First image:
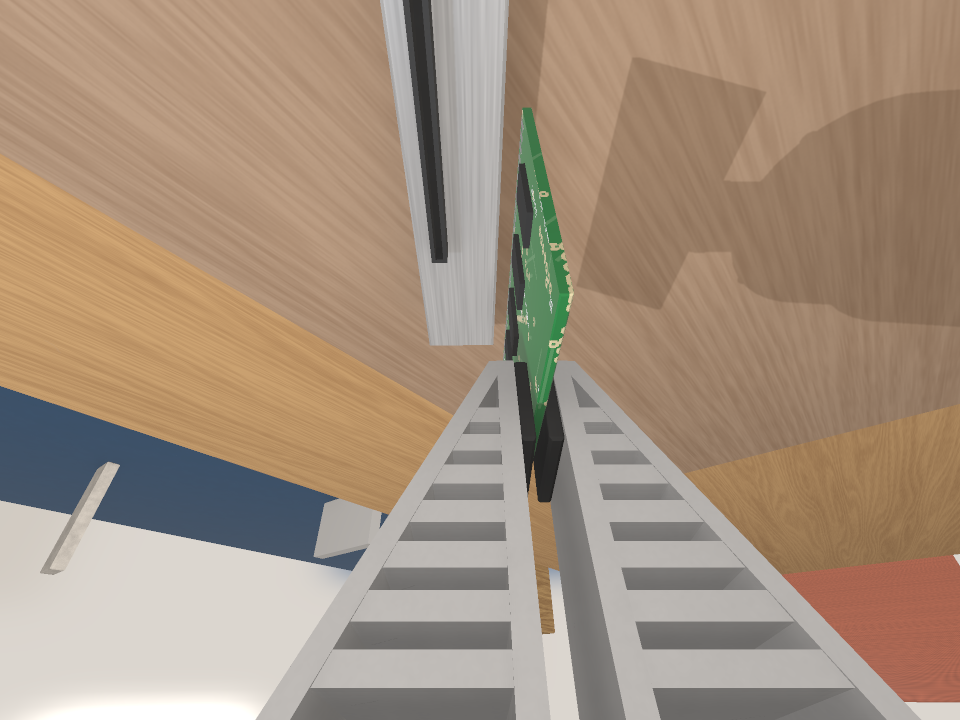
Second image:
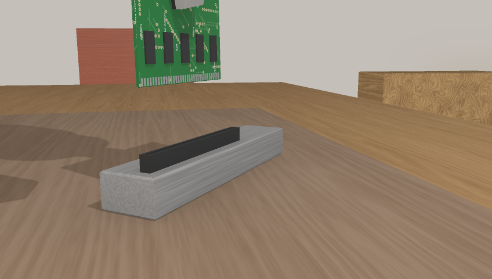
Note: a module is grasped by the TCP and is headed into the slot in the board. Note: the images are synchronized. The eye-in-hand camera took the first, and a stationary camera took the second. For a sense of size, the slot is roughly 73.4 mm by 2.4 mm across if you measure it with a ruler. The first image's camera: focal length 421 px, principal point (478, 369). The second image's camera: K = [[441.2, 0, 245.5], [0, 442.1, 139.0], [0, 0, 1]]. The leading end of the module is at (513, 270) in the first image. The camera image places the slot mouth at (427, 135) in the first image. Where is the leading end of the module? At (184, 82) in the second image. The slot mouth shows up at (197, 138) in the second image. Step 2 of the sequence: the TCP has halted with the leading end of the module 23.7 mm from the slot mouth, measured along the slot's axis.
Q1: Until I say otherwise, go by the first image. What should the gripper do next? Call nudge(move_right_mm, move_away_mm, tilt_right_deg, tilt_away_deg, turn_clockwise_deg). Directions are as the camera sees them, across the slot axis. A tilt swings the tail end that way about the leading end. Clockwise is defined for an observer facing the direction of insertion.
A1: nudge(-20.4, -20.6, -1, 0, 0)
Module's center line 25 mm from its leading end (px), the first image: (521, 349)
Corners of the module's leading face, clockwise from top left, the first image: (521, 116), (530, 116), (508, 358), (503, 358)
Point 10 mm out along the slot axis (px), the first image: (425, 156)
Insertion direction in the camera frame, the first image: [-0.01, -0.80, 0.59]
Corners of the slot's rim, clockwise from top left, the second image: (144, 153), (231, 127), (235, 127), (150, 154)
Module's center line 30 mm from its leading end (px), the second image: (182, 21)
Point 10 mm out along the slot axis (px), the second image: (196, 116)
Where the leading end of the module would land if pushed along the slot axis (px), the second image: (185, 128)
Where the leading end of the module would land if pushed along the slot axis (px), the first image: (507, 213)
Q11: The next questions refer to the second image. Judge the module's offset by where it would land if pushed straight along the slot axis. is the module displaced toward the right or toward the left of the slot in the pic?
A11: toward the left
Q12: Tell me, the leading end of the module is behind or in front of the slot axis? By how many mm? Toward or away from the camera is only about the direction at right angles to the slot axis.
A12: Behind, 28 mm
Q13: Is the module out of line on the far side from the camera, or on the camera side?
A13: On the far side from the camera, 28 mm.
